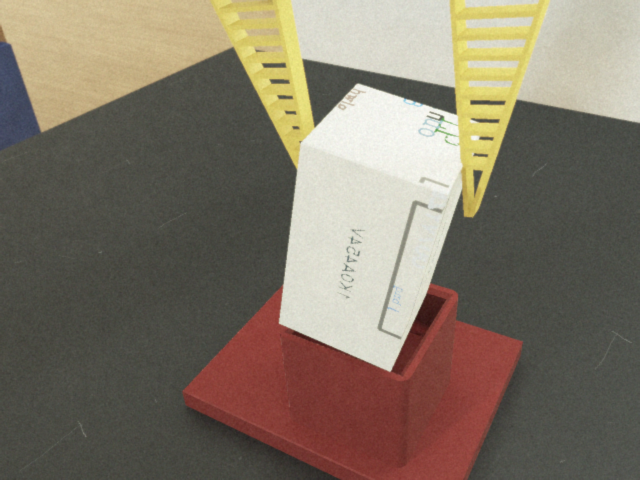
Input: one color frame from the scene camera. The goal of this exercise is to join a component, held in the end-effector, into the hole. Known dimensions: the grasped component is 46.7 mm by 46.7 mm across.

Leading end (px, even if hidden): [355, 308]
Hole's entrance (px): [370, 312]
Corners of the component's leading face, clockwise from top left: [327, 256], [424, 294], [389, 371], [280, 323]
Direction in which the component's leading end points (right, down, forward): [-0.12, 0.75, 0.65]
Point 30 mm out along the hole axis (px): [370, 256]
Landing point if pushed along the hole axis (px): [356, 322]

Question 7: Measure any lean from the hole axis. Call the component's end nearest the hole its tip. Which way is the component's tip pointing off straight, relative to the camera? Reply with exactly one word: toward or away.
away

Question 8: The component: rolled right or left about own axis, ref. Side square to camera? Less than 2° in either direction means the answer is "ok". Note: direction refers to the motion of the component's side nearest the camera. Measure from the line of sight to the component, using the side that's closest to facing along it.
Left

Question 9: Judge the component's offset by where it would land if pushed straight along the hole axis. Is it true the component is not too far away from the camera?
Yes

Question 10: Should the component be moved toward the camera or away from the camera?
away from the camera

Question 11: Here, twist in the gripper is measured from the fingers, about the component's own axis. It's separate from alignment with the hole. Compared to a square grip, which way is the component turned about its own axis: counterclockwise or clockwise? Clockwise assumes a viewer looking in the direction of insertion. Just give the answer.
Counterclockwise

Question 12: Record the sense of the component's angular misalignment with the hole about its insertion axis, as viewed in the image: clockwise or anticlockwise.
anticlockwise

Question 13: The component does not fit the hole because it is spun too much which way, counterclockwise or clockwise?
counterclockwise
